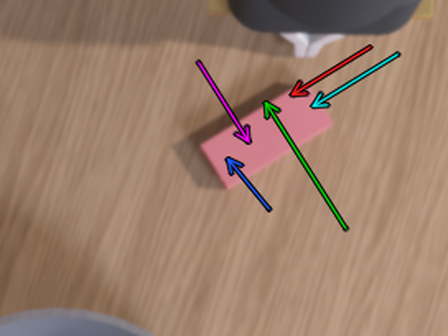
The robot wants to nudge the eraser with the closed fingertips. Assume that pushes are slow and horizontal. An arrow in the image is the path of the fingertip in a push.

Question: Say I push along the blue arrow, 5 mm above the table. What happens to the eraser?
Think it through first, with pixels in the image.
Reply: The push goes from [269, 209] to [228, 159].
In the image, it goes mostly up.
The center of mass is at [266, 136].
The push's line passes left of the center of mass.
Pushing up, left of the center of mass, turns it clockwise.
Answer: It slides, and turns clockwise by about 35° (seen from above).
